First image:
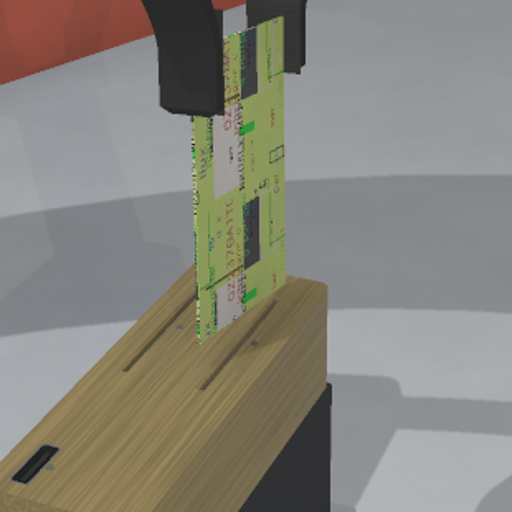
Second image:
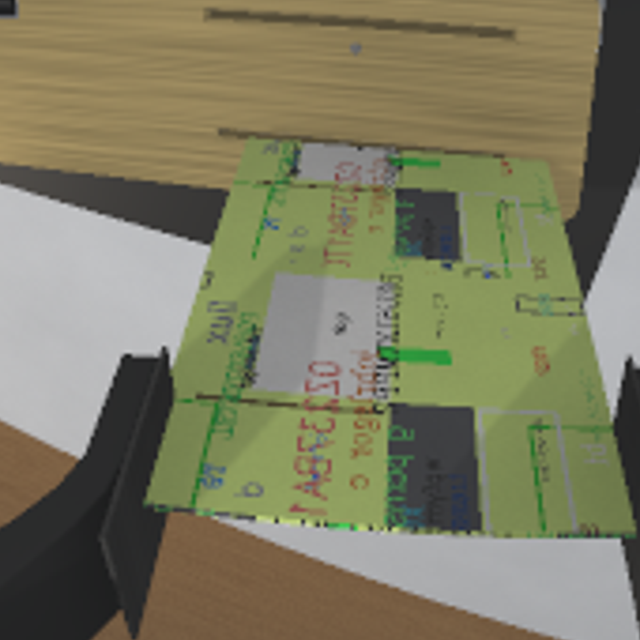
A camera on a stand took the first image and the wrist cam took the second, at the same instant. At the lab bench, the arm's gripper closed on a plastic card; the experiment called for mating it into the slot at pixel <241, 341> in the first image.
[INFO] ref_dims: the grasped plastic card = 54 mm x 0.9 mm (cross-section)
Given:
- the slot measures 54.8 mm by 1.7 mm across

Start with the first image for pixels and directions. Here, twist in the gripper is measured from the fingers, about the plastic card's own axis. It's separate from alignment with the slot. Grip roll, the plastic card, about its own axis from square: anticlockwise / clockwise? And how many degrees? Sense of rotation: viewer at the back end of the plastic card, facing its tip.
clockwise, 4°
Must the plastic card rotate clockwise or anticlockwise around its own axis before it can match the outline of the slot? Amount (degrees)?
anticlockwise, 4°
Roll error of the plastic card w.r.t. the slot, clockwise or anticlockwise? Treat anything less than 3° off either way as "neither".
clockwise
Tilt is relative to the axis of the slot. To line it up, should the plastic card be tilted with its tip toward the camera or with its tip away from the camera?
Tilt it 9° with its tip away from the camera.
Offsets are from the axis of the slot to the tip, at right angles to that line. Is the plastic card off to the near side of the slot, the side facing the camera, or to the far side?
far
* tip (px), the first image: [243, 312]
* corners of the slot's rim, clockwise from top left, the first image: [273, 298], [278, 299], [204, 388], [199, 386]
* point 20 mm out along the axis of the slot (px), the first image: [239, 283]
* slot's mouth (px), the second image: [357, 147]
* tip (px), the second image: [397, 151]
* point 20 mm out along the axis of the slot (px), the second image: [334, 208]
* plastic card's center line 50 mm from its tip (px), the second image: [393, 323]
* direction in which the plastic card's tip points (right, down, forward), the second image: [0.02, -0.42, 0.91]
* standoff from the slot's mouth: 4.6 mm
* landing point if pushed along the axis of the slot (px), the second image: [401, 138]
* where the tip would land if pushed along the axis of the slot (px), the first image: [244, 325]
